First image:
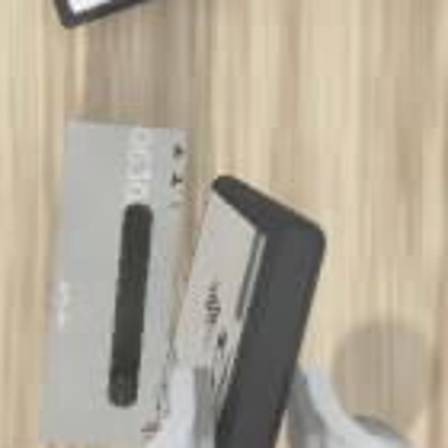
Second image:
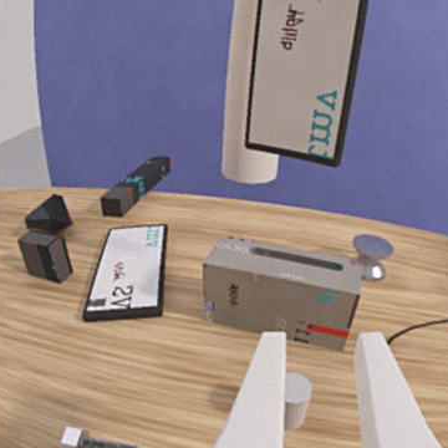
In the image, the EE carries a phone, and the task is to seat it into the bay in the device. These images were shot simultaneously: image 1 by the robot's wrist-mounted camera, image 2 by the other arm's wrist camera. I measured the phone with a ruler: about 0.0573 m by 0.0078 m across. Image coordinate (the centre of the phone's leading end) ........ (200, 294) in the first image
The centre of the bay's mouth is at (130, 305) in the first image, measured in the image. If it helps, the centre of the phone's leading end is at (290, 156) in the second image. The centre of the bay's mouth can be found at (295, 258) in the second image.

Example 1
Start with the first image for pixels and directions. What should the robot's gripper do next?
Twist the phone 9 deg anticlockwise, as seen from its back end. Shift the phone 17.2 mm to the left and 11.2 mm toward the bottom of the picture. Then guide it straight in.
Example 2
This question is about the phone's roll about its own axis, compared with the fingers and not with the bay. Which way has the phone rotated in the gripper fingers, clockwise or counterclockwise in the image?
Clockwise
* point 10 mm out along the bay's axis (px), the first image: (129, 311)
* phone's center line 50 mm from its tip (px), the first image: (214, 332)
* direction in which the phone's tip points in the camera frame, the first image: [-0.04, -0.01, 1.00]
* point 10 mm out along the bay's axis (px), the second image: (298, 244)
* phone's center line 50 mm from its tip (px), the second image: (301, 70)
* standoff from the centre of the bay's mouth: 57.5 mm
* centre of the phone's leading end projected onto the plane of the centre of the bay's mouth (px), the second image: (280, 241)
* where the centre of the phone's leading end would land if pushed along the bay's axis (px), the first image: (190, 265)
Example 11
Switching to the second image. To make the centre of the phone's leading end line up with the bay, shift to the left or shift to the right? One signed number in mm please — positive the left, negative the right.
-10.6
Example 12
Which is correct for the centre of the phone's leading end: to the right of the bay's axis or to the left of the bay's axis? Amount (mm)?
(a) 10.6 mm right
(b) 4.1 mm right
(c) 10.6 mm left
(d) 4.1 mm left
c
